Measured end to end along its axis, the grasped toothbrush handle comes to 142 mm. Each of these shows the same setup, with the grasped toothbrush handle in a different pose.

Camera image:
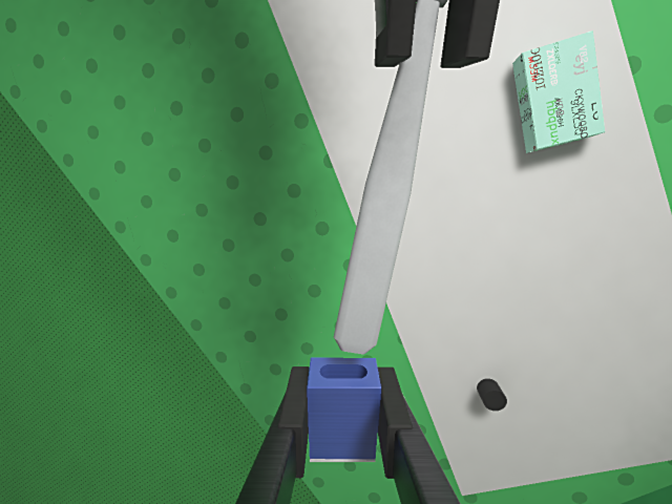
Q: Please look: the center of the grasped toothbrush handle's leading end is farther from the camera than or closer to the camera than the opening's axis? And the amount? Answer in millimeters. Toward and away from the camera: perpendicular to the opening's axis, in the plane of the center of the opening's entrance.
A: 0.8 mm farther

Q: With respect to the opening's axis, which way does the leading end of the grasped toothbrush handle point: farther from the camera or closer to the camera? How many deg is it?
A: 14° closer

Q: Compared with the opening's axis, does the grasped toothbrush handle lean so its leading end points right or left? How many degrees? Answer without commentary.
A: 10° left

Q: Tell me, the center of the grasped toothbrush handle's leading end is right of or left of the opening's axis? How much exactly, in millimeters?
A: 3.1 mm right

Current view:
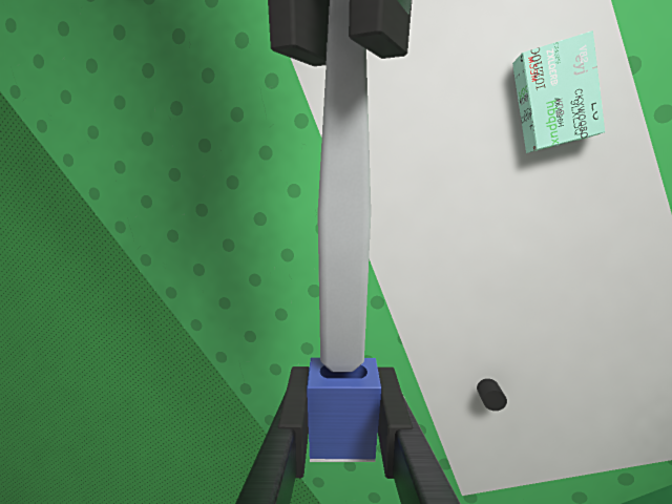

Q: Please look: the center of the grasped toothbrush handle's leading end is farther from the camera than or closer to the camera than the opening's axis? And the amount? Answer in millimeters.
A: 0.0 mm

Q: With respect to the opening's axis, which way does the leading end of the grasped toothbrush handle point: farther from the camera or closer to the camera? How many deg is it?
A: 0°

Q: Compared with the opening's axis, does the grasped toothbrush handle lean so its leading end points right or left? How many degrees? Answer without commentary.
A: 0°

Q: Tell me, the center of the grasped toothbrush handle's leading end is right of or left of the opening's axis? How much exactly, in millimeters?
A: 0.6 mm left

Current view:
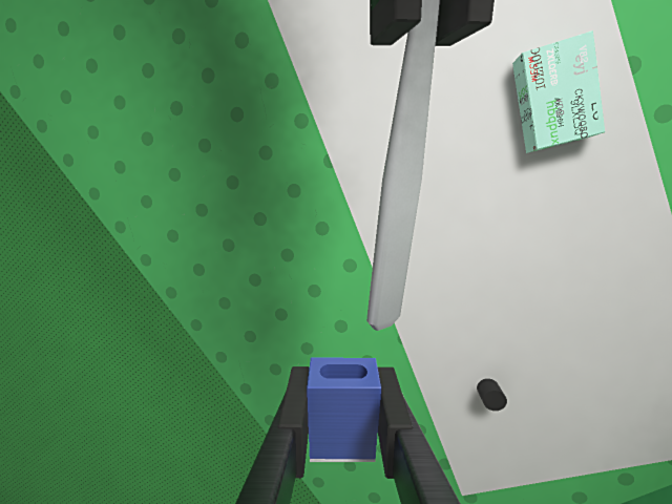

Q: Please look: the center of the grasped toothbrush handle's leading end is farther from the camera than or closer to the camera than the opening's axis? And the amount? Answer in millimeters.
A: 17.0 mm farther

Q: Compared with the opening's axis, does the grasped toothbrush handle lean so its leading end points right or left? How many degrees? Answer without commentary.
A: 3° left

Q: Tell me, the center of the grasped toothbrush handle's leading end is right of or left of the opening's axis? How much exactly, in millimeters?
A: 14.0 mm right
